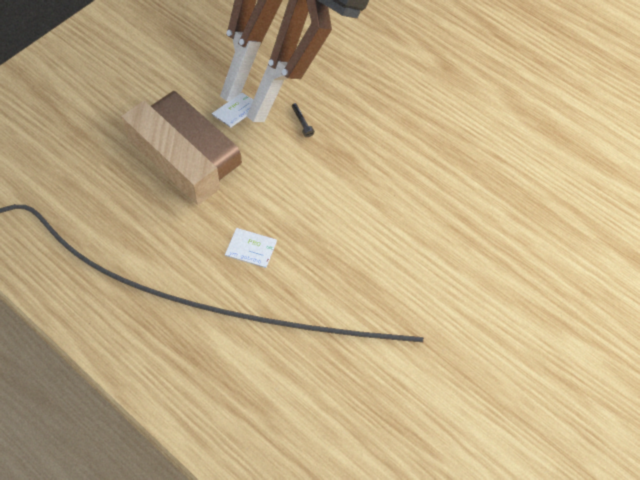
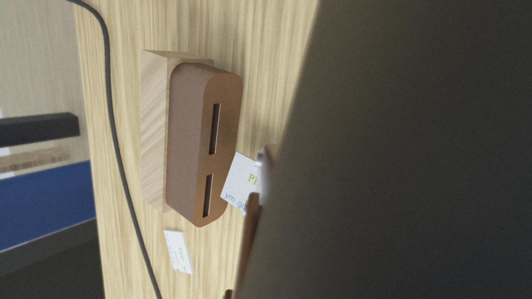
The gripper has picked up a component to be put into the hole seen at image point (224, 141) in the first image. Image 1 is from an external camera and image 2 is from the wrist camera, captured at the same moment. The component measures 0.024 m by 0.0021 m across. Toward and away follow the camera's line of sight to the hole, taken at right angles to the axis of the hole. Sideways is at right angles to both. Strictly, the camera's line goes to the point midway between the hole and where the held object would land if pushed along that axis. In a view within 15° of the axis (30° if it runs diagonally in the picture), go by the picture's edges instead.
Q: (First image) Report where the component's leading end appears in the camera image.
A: (220, 120)

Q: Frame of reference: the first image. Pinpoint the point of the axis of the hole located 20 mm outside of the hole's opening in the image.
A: (244, 127)

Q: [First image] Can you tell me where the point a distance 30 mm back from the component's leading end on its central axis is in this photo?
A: (249, 100)

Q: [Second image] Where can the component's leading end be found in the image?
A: (229, 174)

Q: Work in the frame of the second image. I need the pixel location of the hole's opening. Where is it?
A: (207, 196)

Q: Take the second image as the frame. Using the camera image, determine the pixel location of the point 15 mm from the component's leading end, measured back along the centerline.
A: (251, 187)

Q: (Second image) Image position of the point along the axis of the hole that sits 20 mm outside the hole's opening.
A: (234, 214)

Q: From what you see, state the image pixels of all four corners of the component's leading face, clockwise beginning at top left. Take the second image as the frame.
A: (235, 151), (238, 151), (222, 196), (219, 196)

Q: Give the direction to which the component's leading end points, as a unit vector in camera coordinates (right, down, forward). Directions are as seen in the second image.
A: [-0.76, -0.38, 0.53]

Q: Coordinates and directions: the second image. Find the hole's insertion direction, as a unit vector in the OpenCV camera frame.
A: [-0.77, -0.36, 0.53]

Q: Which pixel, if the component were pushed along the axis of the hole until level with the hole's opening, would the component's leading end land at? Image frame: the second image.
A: (213, 165)

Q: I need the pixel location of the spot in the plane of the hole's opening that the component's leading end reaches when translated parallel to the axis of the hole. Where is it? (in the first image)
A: (209, 128)

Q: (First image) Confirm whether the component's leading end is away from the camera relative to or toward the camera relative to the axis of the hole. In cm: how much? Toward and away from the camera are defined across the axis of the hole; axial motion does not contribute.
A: away, 1.10 cm

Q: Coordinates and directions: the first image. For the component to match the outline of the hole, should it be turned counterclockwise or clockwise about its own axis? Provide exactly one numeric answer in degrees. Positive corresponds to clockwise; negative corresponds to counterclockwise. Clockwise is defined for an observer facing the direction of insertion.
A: -16

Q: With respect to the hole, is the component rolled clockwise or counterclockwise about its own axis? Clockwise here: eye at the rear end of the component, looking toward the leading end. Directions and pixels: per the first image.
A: clockwise

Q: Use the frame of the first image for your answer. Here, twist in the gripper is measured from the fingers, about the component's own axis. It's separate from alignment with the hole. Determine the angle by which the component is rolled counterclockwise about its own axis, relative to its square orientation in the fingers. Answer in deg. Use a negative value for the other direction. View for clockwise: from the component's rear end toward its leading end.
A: -9
